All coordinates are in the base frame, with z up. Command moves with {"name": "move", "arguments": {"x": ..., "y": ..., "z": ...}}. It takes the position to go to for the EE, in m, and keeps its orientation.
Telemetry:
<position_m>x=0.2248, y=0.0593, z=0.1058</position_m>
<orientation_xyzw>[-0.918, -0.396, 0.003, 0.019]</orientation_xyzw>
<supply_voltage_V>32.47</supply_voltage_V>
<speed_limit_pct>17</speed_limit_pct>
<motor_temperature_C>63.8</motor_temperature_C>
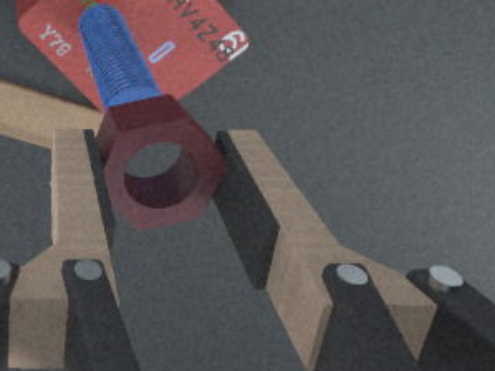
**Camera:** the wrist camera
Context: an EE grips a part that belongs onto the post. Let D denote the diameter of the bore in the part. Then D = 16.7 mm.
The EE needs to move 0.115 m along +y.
{"name": "move", "arguments": {"x": 0.2248, "y": 0.1743, "z": 0.1058}}
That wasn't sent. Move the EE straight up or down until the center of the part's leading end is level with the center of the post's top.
{"name": "move", "arguments": {"x": 0.2248, "y": 0.0593, "z": 0.0892}}
